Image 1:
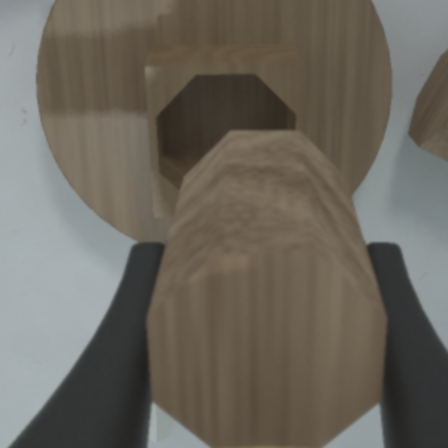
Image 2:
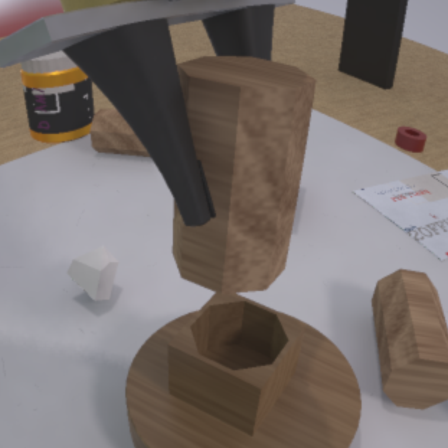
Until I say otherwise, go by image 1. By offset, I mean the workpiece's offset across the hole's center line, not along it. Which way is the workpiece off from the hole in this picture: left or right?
right

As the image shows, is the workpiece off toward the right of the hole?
Yes

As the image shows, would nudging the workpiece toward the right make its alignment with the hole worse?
Yes

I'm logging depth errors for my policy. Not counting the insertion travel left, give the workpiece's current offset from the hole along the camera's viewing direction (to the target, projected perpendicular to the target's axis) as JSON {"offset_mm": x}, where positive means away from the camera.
{"offset_mm": 4.5}

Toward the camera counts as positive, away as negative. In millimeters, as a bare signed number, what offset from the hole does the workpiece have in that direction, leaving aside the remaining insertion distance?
-4.5

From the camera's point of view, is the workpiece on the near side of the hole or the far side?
The far side.

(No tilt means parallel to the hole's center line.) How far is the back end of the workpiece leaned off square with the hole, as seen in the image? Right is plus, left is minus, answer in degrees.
-3.7°
